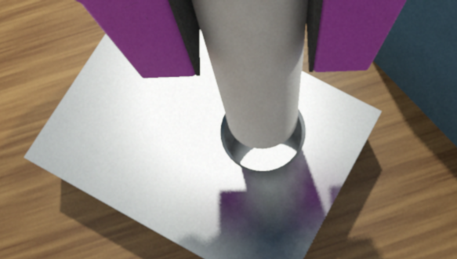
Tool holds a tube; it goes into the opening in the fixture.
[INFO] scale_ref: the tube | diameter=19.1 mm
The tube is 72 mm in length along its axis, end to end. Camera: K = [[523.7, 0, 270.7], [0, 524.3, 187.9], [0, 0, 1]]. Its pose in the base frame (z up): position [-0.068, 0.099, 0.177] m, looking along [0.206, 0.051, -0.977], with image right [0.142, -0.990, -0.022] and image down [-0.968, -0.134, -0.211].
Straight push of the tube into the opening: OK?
Yes. It's lined up and straight, so slide it straight in.

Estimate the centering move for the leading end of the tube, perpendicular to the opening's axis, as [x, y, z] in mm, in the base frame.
[1.1, 0.7, 0.0]

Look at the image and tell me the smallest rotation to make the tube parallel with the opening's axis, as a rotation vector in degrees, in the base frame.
[0, 0, 0]

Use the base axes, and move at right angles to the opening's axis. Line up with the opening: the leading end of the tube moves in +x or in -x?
+x

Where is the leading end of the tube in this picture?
[262, 115]

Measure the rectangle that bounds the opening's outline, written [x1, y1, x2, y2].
[223, 94, 302, 169]

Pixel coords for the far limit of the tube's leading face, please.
[258, 82]

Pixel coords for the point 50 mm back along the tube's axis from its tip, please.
[252, 15]

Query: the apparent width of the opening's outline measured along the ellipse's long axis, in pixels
79 px

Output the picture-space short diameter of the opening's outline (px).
75 px

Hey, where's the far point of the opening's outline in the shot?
[258, 94]

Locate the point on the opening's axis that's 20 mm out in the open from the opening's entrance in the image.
[260, 106]

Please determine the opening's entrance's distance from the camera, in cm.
15.9 cm

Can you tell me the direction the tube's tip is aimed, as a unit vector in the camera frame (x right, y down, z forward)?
[0.02, 0.22, 0.98]

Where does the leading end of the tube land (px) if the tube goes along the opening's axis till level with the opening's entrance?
[264, 134]
